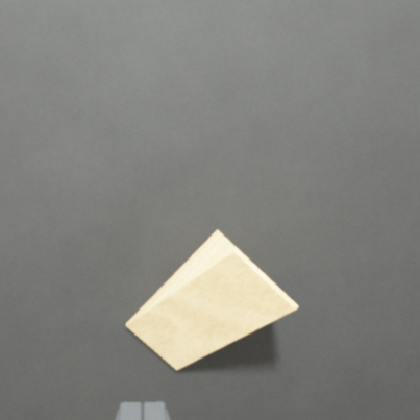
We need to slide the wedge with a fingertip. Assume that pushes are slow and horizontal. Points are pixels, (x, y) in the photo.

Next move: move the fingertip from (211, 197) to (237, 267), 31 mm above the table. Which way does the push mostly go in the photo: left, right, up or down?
down

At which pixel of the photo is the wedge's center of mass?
(214, 296)

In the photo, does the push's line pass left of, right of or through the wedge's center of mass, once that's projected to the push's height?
Right of it

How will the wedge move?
It slides, and turns clockwise by about 15° (seen from above).
